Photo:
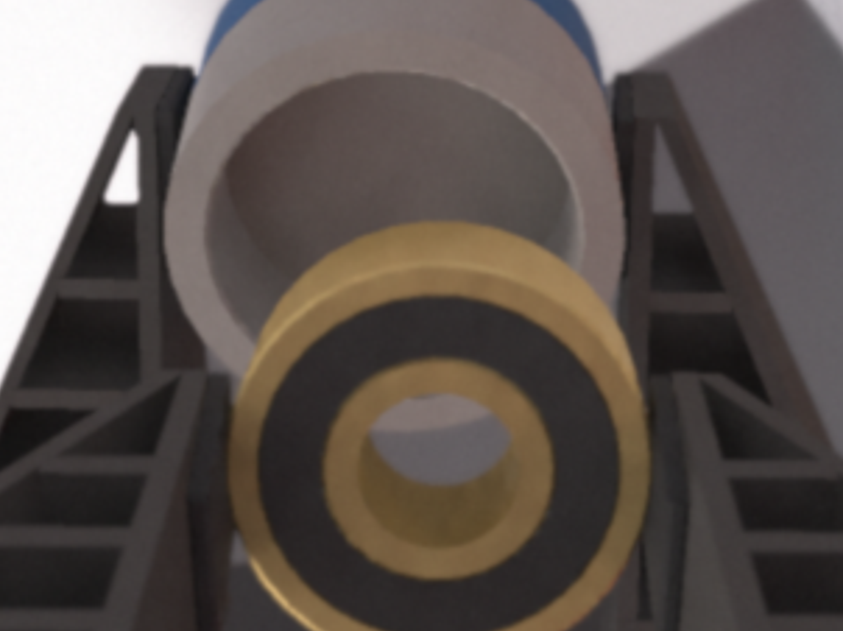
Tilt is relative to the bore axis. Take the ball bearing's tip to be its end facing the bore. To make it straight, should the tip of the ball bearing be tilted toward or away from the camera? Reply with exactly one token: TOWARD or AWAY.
TOWARD
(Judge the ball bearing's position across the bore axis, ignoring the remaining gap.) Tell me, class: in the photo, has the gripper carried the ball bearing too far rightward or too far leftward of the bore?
It has carried it too far rightward.
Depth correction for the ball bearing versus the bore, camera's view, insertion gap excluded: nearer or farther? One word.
nearer
